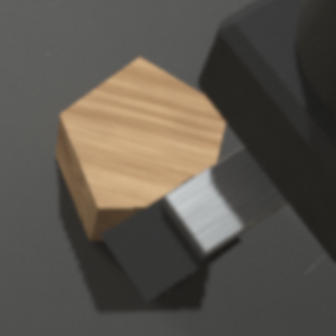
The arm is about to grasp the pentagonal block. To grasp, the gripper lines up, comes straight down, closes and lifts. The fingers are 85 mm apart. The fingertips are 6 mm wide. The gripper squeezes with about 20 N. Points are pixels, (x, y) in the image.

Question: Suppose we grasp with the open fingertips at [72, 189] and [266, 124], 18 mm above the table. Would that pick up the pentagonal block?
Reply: Yes
